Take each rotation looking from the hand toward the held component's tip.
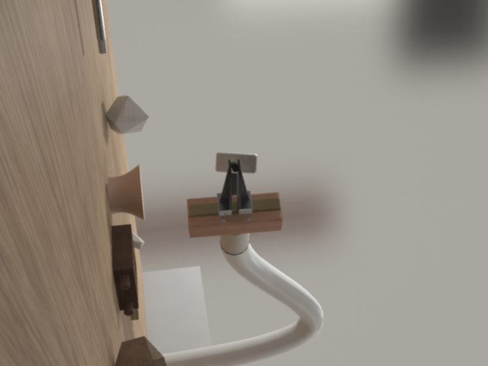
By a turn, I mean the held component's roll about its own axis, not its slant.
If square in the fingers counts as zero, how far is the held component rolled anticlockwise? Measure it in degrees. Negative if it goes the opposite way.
-17
